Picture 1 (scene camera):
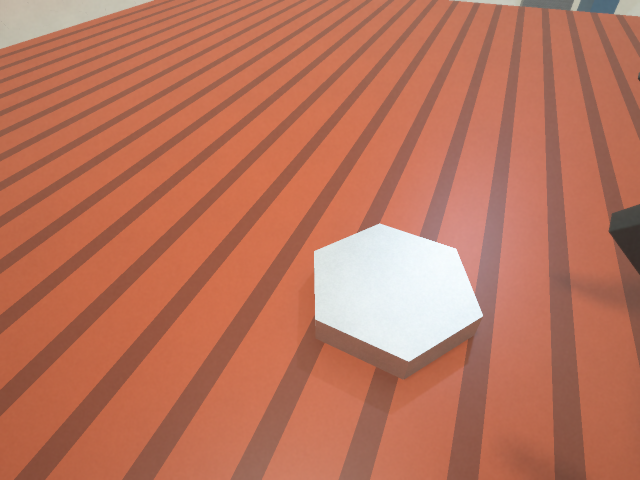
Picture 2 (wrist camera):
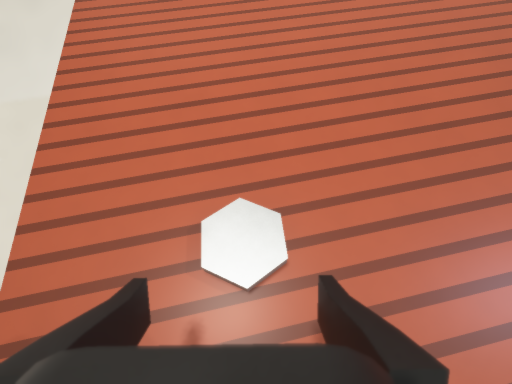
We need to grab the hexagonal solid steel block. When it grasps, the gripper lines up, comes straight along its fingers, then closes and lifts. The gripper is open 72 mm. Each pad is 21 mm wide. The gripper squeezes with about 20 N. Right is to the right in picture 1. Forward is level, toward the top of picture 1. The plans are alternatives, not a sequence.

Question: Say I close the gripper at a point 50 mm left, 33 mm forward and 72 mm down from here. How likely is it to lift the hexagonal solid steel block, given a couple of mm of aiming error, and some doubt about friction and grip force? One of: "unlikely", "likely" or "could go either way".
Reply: likely

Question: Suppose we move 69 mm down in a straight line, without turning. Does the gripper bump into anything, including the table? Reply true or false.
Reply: false

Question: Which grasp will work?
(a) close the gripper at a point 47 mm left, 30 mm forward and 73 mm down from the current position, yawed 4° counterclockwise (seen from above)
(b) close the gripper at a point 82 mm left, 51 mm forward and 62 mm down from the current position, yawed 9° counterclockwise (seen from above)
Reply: (a)

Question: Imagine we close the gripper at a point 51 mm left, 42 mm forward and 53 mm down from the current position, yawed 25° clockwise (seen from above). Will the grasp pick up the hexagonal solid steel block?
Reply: No

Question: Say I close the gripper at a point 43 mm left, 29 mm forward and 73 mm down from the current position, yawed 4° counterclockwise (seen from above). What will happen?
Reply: It's held firmly, and lifts cleanly.

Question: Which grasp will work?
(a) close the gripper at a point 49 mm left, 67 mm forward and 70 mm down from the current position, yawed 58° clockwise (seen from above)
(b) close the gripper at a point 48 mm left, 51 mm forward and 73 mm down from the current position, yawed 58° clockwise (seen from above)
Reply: (b)

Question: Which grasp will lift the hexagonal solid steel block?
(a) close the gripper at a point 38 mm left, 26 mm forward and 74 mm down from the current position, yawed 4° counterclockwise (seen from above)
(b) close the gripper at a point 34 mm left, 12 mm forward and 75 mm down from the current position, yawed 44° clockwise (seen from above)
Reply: (a)

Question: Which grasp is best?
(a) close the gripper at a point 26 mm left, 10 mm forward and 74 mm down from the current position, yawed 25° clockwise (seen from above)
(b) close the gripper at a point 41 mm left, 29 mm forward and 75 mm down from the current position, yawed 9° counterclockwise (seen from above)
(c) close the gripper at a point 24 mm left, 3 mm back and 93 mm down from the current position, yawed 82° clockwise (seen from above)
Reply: (b)

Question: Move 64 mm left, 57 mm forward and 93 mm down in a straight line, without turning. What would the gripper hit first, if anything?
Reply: The hexagonal solid steel block
